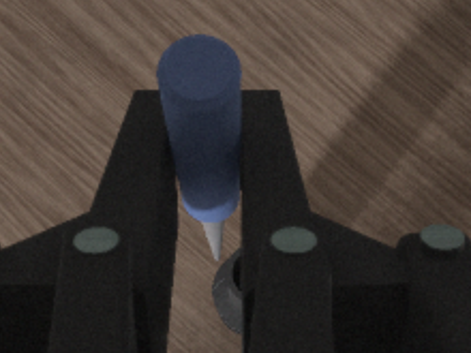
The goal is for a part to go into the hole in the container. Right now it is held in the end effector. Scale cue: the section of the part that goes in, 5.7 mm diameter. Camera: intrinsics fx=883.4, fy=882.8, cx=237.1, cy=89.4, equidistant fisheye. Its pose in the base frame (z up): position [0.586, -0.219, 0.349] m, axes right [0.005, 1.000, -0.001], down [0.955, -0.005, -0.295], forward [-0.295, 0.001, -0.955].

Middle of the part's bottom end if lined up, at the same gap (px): (257, 272)
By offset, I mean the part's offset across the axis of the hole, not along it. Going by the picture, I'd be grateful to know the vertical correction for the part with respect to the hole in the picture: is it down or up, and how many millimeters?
Down, 3.2 mm
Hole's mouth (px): (257, 273)
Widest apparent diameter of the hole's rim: 50 px
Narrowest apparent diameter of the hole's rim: 49 px
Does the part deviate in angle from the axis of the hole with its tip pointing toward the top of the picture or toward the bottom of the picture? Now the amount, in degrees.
5.9° down
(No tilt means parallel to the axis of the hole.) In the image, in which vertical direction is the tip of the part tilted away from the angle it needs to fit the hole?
Down
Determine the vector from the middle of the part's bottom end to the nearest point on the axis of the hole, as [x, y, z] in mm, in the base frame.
[3.3, 8.7, 0.0]
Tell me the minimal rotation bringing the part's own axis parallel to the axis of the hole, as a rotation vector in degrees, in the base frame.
[0, 6, 0]
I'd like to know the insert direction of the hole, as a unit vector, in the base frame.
[0.00, 0.00, -1.00]
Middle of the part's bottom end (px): (217, 258)
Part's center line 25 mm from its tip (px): (214, 231)
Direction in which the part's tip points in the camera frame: [0.00, 0.39, 0.92]
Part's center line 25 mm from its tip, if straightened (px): (214, 244)
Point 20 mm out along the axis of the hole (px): (259, 263)
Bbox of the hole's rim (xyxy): [232, 248, 281, 297]
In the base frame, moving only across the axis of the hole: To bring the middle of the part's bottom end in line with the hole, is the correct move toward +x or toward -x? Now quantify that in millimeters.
3.3 mm +x
